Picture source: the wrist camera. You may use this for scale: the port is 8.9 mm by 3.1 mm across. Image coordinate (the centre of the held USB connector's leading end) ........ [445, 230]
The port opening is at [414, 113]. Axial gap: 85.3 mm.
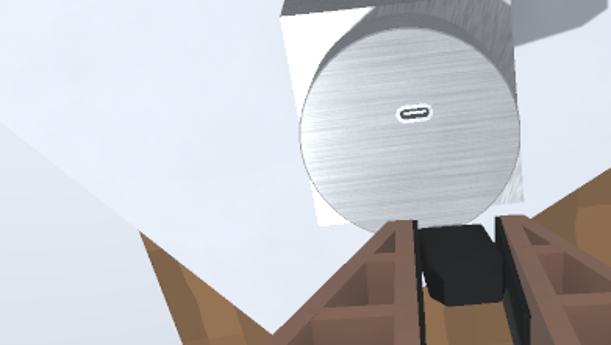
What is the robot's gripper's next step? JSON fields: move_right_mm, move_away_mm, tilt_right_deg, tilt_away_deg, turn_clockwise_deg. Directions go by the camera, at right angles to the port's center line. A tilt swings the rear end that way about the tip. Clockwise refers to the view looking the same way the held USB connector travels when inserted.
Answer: {"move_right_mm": -3.9, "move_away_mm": -0.2, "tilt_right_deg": -5, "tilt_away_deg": 7, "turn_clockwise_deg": -4}
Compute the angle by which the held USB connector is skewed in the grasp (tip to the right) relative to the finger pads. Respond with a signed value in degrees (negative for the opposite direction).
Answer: -4
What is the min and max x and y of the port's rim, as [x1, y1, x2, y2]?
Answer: [400, 107, 429, 119]
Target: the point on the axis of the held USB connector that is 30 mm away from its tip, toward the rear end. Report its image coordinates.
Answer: [469, 283]
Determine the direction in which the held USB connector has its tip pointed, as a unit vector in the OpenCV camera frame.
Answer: [-0.15, -0.27, 0.95]
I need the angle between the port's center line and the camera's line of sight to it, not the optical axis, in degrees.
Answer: 16°
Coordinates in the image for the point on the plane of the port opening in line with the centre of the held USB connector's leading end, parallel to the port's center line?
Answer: [427, 112]
